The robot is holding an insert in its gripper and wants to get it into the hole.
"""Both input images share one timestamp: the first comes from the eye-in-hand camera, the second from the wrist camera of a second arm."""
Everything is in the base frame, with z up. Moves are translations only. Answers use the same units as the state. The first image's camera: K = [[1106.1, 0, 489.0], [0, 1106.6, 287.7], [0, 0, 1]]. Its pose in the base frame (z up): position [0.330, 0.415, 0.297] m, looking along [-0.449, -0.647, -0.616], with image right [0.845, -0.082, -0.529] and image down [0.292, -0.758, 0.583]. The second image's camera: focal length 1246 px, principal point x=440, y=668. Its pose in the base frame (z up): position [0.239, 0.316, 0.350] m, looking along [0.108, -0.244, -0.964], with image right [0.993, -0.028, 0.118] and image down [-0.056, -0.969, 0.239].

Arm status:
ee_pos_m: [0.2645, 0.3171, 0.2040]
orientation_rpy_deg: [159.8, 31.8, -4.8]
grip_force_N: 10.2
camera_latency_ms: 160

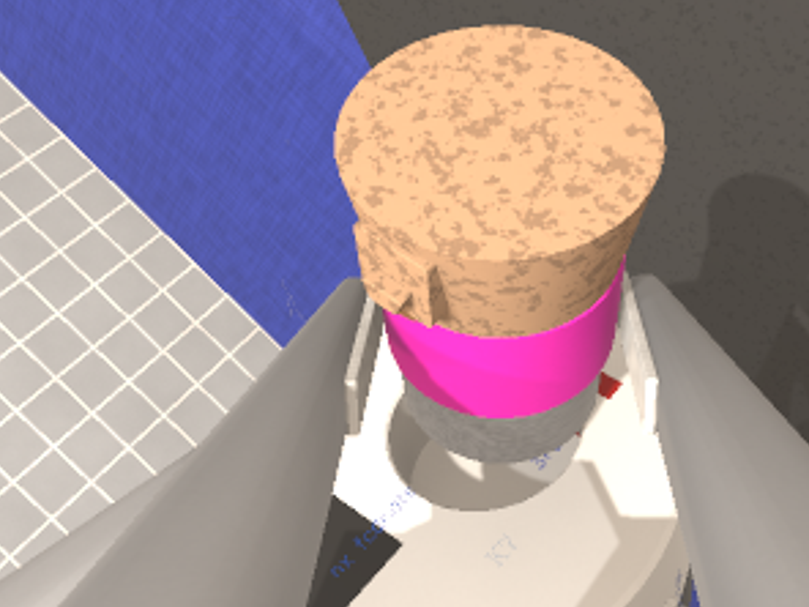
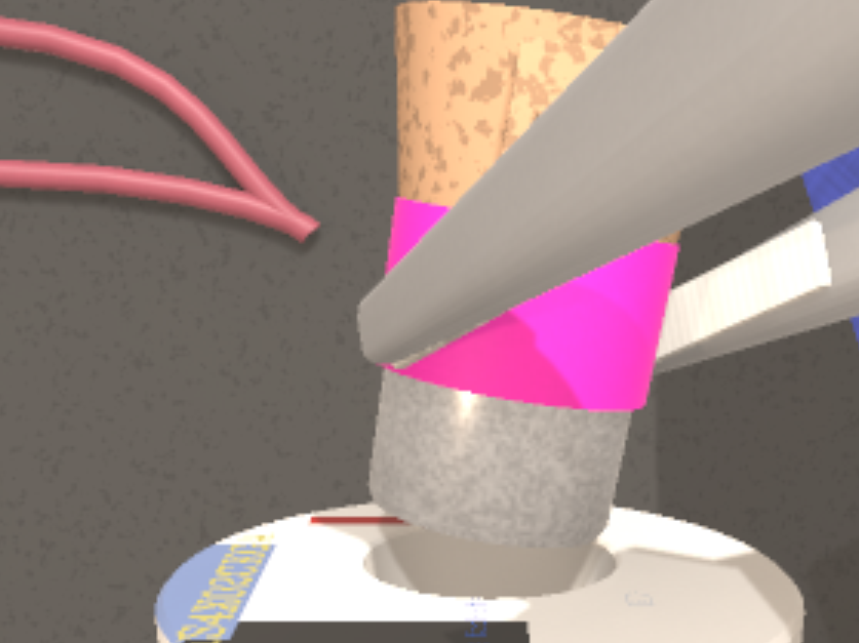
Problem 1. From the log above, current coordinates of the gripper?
[0.2645, 0.3171, 0.2040]
